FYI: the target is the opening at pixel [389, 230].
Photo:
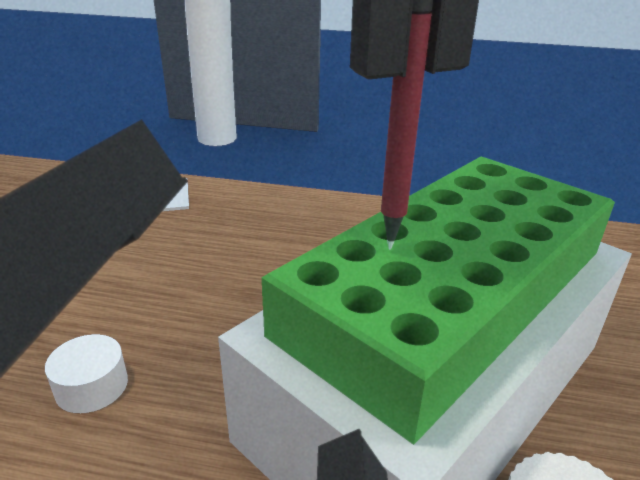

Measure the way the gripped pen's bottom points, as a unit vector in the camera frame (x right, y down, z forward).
[-0.02, 0.84, 0.54]

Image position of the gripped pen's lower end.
(389, 248)

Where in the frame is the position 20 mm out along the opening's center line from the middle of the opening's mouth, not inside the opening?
(393, 189)

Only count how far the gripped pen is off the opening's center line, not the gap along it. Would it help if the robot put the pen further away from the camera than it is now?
Yes

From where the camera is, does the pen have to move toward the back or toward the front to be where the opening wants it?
back

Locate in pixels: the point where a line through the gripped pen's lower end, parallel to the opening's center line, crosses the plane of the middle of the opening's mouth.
(389, 252)

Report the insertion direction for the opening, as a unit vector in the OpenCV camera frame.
[-0.02, 0.84, 0.54]

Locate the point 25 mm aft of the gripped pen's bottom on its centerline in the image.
(395, 194)
